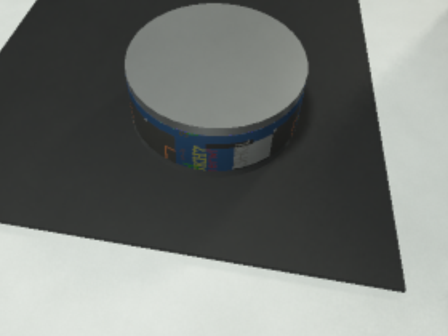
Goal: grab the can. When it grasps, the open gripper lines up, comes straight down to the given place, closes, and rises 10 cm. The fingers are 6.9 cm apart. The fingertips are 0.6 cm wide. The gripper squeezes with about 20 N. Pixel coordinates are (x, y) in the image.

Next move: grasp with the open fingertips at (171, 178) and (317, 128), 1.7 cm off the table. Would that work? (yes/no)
no
